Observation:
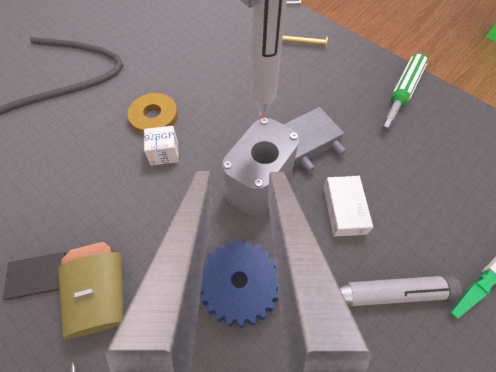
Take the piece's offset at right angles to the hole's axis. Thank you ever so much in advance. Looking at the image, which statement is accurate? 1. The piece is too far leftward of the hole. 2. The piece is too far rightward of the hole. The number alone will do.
1
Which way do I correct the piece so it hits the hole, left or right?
right
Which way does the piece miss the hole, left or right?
left
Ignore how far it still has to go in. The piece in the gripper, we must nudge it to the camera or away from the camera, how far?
To the camera, 8.0 mm.
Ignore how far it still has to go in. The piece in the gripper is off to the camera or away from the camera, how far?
Away from the camera, 8.0 mm.
